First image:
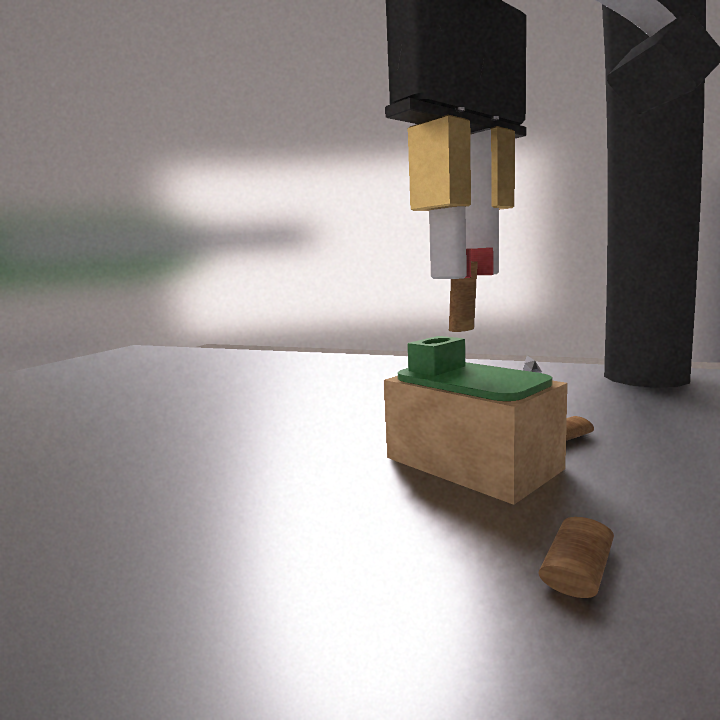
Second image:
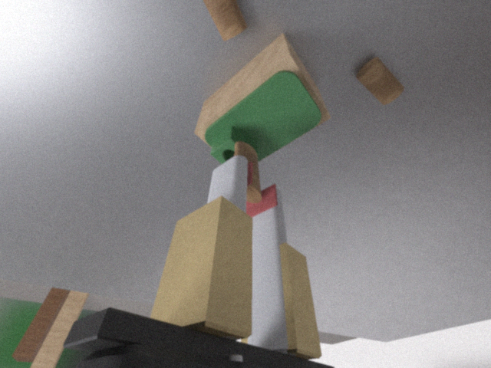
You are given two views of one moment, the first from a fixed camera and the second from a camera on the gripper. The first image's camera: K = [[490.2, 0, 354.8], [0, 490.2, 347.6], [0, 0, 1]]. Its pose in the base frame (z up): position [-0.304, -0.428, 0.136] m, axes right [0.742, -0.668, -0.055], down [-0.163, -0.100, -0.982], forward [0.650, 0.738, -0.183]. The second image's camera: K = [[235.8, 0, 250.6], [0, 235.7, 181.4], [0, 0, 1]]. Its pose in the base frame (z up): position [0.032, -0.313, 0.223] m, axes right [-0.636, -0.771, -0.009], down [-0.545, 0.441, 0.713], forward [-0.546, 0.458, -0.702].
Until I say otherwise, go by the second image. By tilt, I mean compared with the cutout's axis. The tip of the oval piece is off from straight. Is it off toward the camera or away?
away

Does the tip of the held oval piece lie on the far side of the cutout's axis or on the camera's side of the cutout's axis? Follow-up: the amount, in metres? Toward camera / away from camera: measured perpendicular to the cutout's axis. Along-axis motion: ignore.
camera's side, 0.0151 m

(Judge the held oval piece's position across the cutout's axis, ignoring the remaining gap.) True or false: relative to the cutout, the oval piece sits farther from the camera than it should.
False

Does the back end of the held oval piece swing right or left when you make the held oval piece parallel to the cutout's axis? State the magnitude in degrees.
left, 2.4°

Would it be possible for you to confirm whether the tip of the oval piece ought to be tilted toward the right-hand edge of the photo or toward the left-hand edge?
It ought to be tilted toward the right-hand edge.
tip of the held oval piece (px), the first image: (461, 329)
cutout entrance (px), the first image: (436, 340)
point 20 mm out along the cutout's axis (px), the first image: (435, 310)
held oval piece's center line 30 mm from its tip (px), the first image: (463, 282)
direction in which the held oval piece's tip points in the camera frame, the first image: [0.00, 0.97, 0.23]
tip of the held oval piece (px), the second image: (246, 151)
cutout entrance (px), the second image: (234, 159)
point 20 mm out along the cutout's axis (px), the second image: (233, 177)
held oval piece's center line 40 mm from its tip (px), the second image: (247, 190)
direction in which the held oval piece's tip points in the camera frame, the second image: [-0.04, -0.68, 0.74]
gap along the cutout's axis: 0.0082 m
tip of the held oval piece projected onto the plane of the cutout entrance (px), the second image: (246, 145)
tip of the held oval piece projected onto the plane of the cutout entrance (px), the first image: (461, 341)
